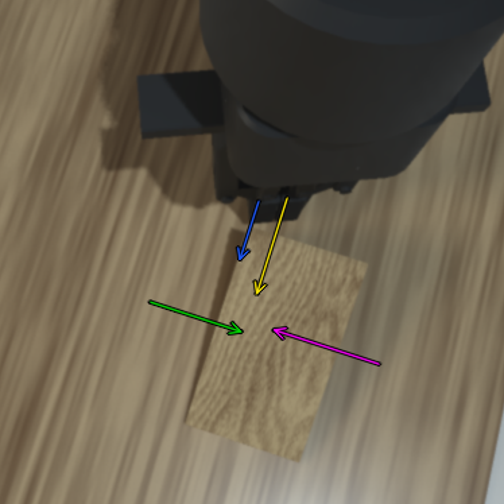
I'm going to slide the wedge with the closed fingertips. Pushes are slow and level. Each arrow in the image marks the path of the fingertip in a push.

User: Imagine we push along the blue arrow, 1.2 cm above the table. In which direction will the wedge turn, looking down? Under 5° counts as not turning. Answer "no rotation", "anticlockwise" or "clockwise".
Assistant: anticlockwise
